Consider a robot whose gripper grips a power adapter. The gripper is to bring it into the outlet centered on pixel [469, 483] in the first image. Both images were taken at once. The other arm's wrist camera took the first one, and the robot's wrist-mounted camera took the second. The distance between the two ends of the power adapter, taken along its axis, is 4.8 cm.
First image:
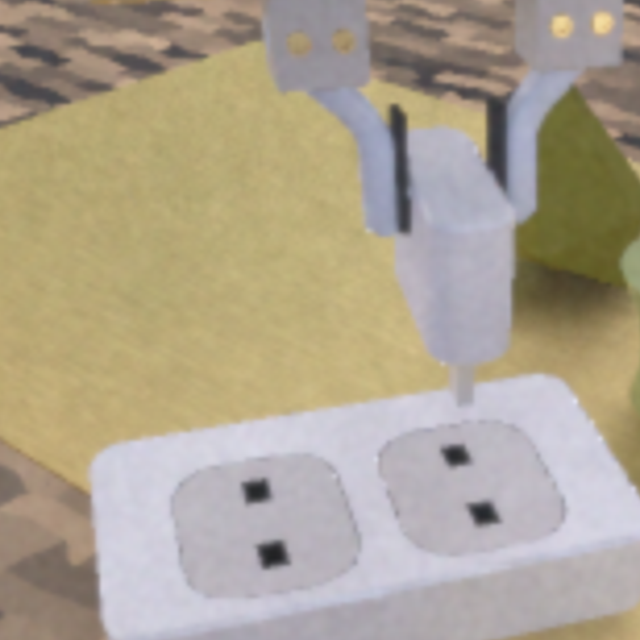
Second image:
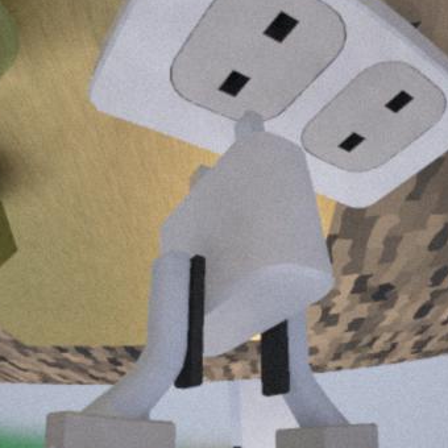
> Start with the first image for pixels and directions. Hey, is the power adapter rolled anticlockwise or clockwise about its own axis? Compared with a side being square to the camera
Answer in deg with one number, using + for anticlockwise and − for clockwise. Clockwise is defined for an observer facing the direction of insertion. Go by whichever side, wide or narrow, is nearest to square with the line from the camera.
+14

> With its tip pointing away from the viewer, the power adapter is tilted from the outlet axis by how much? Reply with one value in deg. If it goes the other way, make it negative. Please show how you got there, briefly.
If it were straight, the power adapter would be seen about 57° from end-on
It's seen about 54° from end-on
Its rear end leans 57 - 54 = 3° toward the viewer, so its tip points away from the viewer
So: +3

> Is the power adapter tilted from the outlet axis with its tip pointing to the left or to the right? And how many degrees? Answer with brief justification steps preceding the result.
Tip at [449, 370]
30 mm back along its center line: [449, 253]
If it were straight, that would be at [447, 250]
The difference has a component of 2.2 px to the right
At about 4.74 px/mm, that's 2.2 / 4.74 = 0.5 mm
Its rear end leans asin(0.5 / 30) = 1° that way, so its tip points to the left
So: Left, 1°

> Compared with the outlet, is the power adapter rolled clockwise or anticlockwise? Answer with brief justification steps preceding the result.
Across its tip, its midline runs from [441, 371] to [458, 369]
Matched to the outlet, that would run from [441, 371] to [458, 368]
So it's rolled about 2° clockwise
So: Clockwise

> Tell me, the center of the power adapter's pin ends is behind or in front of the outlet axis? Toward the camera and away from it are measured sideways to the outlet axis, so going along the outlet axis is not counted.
Behind

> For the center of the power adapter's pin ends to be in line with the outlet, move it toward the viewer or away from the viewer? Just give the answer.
Toward
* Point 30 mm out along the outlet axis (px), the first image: [469, 372]
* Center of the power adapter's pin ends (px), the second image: [222, 146]
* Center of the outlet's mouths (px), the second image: [256, 56]
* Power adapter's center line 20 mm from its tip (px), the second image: [227, 207]
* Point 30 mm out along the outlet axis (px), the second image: [268, 134]
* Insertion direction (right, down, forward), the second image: [-0.05, -0.86, 0.51]
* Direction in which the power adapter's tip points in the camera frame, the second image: [-0.07, -0.84, 0.54]
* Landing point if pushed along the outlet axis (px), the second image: [220, 98]
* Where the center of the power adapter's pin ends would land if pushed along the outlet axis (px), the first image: [450, 439]
